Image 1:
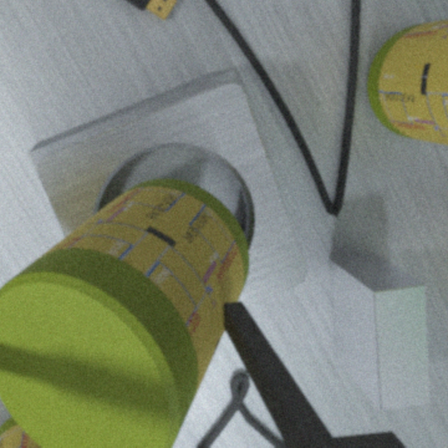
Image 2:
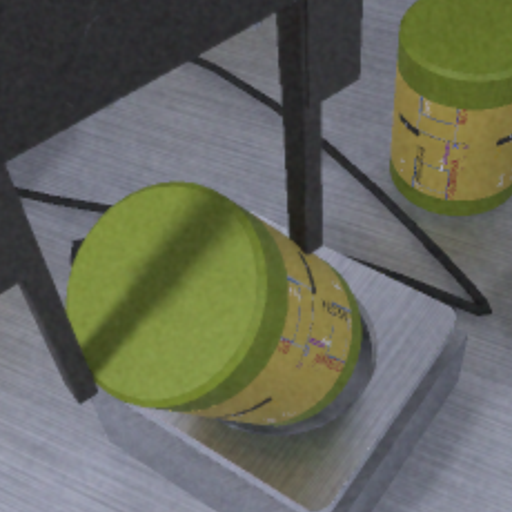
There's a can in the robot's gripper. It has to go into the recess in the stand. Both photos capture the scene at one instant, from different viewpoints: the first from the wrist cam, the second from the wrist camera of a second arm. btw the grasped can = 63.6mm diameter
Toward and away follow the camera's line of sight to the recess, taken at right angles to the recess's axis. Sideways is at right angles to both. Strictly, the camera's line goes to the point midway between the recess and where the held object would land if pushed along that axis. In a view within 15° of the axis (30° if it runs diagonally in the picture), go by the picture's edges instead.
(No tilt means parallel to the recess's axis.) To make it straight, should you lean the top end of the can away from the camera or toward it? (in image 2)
away

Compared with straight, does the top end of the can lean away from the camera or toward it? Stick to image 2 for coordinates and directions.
toward

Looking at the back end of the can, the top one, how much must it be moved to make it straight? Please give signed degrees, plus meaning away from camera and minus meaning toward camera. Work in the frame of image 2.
+22°

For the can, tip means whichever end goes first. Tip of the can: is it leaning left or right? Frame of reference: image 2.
Right.

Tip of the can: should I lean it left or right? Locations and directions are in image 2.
Left.

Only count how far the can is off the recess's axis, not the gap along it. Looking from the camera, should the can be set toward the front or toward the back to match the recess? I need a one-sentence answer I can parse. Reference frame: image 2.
It should be set toward the back.

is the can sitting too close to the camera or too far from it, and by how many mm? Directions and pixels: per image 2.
too close to the camera, 6 mm

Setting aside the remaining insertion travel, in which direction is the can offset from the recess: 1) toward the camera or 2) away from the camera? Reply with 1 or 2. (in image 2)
1
